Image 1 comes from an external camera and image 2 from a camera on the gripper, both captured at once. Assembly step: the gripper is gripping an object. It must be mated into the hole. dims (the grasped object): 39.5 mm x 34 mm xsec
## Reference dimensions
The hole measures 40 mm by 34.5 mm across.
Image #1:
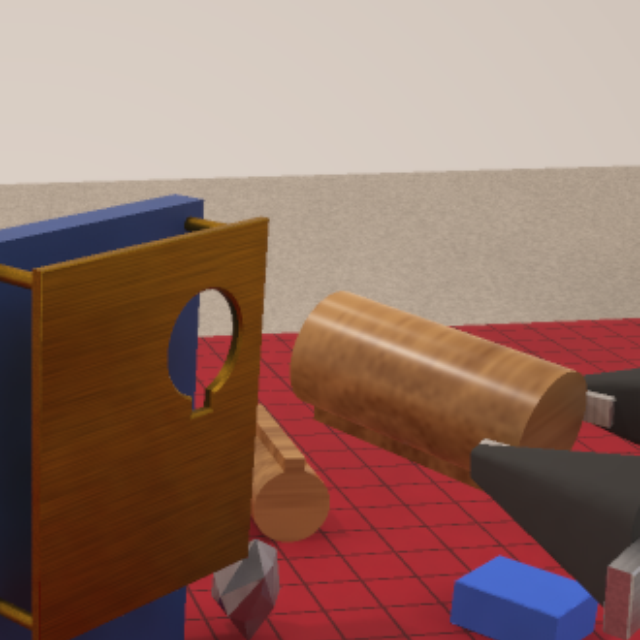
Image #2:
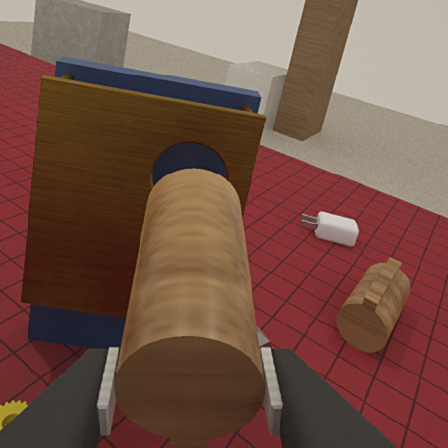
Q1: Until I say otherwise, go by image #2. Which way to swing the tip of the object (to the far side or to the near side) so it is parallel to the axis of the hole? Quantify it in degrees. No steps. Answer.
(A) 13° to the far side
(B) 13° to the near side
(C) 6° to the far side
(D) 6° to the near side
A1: C

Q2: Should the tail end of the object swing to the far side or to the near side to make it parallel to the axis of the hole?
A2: near side

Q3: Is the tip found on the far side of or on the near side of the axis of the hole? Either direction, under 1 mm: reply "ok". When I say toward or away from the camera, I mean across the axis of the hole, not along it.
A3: near side

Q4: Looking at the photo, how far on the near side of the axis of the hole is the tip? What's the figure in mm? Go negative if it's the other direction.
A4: 8.7

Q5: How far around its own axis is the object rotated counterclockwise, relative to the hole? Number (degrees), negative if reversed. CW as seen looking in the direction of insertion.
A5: 10

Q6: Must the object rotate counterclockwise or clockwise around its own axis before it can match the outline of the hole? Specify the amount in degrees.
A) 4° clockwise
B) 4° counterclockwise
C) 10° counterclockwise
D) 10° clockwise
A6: D
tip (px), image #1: (326, 347)
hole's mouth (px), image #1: (206, 344)
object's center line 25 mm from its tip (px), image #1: (399, 375)
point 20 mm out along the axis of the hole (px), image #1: (256, 358)
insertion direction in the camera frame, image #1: [-0.68, -0.27, 0.69]
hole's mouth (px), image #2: (189, 178)
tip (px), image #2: (193, 208)
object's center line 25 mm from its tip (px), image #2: (192, 254)
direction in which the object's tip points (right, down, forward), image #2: [0.02, -0.38, 0.92]
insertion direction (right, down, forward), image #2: [0.00, -0.28, 0.96]
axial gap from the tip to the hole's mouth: 44.8 mm
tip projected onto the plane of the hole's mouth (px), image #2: (192, 161)
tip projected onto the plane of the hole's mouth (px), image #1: (207, 317)

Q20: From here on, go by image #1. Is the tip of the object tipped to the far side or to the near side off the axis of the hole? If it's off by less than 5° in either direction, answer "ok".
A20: ok

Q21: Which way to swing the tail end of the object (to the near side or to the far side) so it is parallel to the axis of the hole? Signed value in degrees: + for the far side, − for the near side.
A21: -2
